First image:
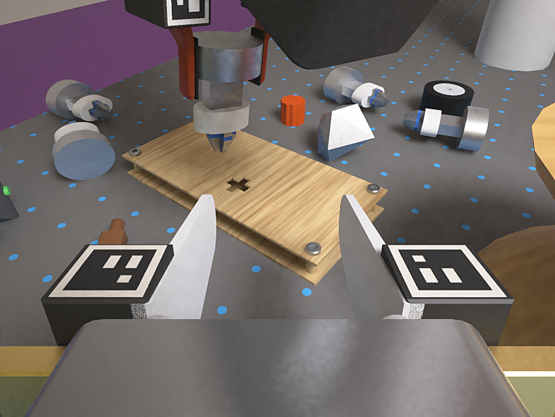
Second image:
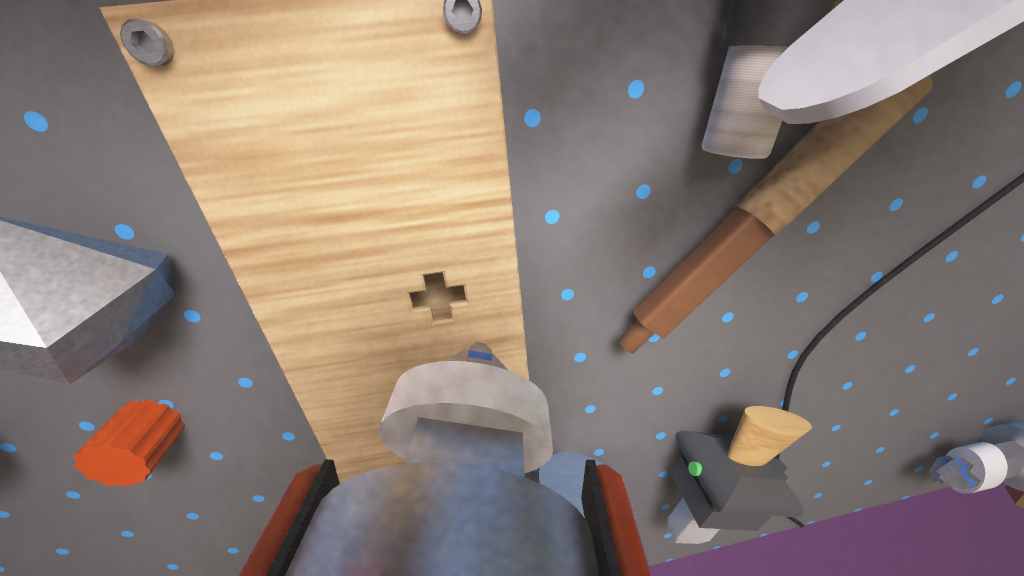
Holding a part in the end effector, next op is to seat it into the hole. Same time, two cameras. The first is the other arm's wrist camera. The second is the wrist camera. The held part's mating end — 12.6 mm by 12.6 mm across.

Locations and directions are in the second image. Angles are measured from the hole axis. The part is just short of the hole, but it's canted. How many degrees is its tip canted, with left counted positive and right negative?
-7°
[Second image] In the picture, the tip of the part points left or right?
right
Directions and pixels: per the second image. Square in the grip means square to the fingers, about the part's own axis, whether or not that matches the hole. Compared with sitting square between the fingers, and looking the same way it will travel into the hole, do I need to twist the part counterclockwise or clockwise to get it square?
counterclockwise
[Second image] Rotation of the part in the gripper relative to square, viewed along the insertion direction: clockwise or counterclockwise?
Clockwise
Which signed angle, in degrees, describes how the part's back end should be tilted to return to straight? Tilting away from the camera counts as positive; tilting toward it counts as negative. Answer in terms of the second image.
+3°
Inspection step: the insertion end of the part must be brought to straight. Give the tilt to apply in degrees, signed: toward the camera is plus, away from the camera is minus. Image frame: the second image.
3°
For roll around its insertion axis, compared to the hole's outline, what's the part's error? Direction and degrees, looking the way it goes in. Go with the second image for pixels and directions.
Clockwise 17°
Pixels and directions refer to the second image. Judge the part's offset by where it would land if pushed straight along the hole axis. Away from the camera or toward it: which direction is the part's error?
Toward the camera.
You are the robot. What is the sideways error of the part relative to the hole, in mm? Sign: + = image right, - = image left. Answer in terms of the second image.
+8.7 mm
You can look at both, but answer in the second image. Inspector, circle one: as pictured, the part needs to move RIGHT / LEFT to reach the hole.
Left
